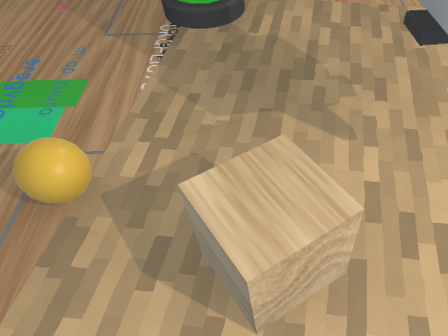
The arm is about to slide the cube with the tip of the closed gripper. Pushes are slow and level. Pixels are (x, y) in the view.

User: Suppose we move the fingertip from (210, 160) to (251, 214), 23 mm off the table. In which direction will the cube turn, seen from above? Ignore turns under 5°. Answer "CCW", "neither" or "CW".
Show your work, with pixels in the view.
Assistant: In the view, it goes mostly down.
The center of mass is at (270, 233). Projected to the push's height, it's at (271, 241).
The push's line passes through the center of mass.
Pushing down, through the center of mass, slides it with almost no turn.
Answer: neither
